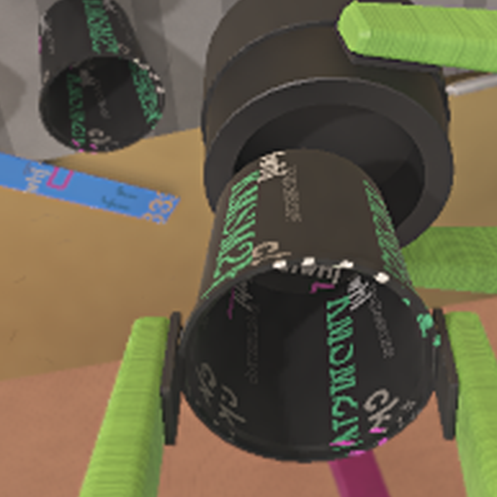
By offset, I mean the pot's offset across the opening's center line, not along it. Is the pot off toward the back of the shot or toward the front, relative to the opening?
Toward the front

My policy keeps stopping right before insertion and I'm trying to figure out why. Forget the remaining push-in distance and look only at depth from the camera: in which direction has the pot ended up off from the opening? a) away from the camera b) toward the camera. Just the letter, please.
b

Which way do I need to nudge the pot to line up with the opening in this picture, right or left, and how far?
Right, 6.5 mm

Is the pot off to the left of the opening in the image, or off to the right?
It's off to the left.

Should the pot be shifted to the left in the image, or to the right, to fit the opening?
It should be shifted to the right.

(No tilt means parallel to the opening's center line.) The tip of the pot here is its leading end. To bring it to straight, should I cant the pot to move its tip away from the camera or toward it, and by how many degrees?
Tip toward the camera, 11°
